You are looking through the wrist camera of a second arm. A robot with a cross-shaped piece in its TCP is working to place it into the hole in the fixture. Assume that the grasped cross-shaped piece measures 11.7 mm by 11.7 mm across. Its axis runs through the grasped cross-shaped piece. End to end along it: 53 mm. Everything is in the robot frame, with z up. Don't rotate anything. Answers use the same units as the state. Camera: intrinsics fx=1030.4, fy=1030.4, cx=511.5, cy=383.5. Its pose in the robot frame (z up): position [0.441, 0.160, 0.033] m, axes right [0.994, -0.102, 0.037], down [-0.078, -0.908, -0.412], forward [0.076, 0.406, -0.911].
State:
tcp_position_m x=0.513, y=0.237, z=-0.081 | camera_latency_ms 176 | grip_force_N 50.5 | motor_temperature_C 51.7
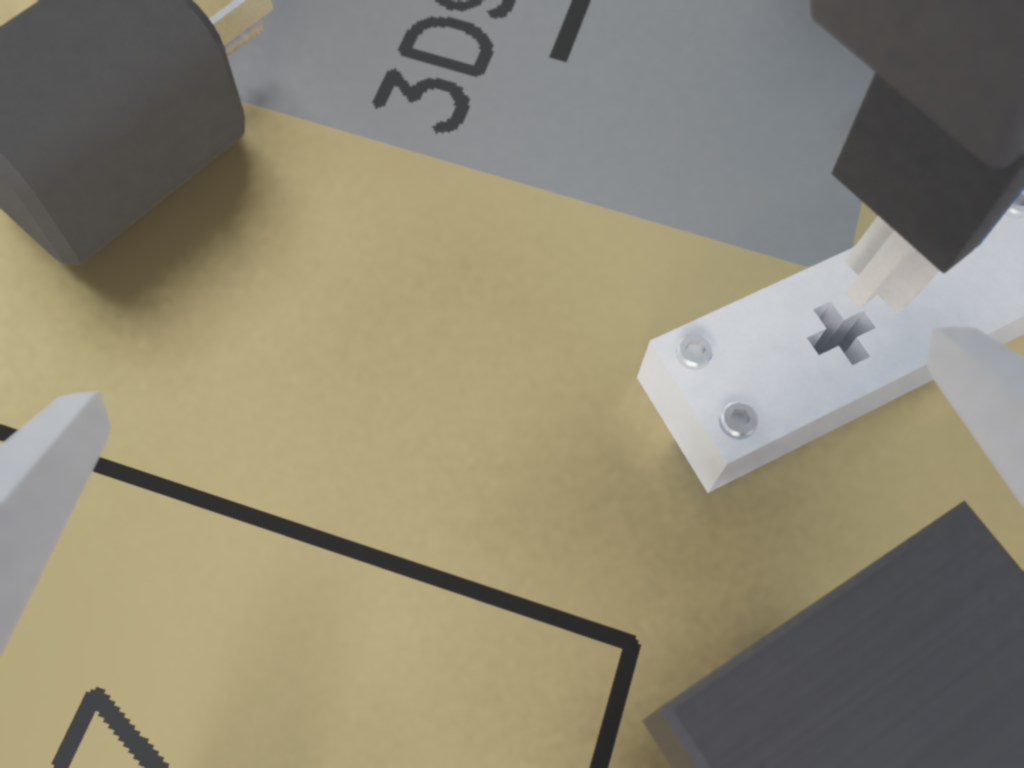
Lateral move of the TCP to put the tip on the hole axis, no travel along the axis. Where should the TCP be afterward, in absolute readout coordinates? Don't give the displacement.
x=0.513, y=0.237, z=-0.081
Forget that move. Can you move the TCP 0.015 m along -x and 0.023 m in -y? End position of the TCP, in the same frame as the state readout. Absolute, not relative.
x=0.498, y=0.214, z=-0.081
